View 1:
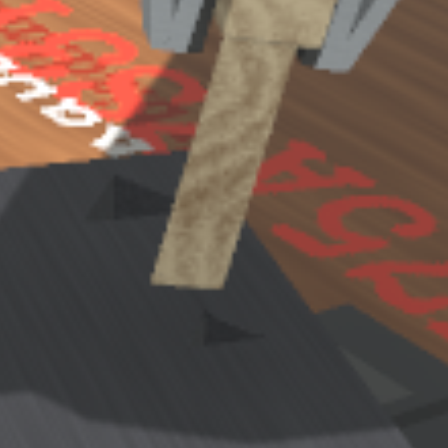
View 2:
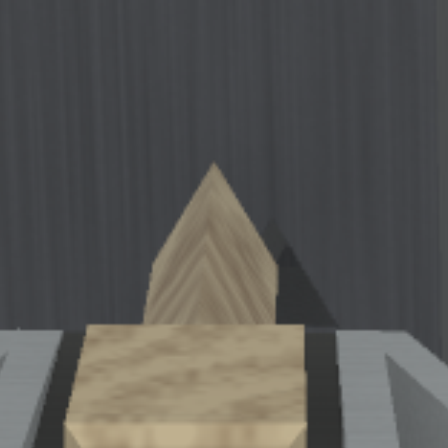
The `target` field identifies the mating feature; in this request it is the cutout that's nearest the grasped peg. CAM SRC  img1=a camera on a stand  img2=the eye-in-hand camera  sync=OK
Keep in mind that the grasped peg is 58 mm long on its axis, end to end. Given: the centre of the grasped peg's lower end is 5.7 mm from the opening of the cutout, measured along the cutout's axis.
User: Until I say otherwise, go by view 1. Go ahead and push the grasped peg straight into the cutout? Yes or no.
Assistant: No. Swing the grasped peg's back end 13 deg left and 5 deg away from the camera, pivoting on its tip. Twist it 3 deg counterclockwise, as seen from its back end. Shift the grasped peg 5.3 mm right and 4.9 mm towards the camera. Then guide it straight in.
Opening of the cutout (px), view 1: [218, 332]
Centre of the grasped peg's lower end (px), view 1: [180, 276]
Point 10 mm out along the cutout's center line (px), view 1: [221, 264]
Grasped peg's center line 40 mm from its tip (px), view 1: [258, 19]
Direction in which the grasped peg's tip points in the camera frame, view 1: [-0.30, 0.89, 0.35]
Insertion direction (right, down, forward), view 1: [-0.07, 0.95, 0.31]
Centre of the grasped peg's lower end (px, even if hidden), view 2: [214, 228]
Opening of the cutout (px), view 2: [273, 289]
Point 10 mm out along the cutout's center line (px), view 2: [249, 315]
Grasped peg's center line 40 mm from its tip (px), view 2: [197, 420]
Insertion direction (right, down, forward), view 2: [0.18, -0.14, 0.97]
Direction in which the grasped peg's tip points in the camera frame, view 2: [-0.02, -0.28, 0.96]
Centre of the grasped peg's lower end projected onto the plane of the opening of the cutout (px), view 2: [229, 216]
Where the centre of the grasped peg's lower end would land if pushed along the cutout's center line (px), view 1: [179, 314]

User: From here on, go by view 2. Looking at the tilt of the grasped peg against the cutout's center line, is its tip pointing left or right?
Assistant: Left

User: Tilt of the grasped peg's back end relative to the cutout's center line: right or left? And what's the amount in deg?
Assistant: Right, 11 deg

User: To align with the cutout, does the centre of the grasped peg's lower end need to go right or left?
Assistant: Right

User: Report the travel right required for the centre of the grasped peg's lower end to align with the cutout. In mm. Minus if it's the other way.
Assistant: 3.8
